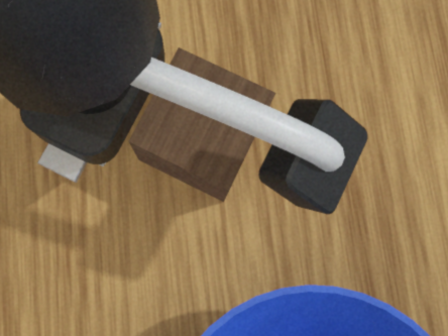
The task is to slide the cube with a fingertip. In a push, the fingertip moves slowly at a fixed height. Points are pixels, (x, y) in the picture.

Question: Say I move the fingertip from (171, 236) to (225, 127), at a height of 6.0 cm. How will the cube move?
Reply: It slides, and turns counterclockwise by about 20° (seen from above).
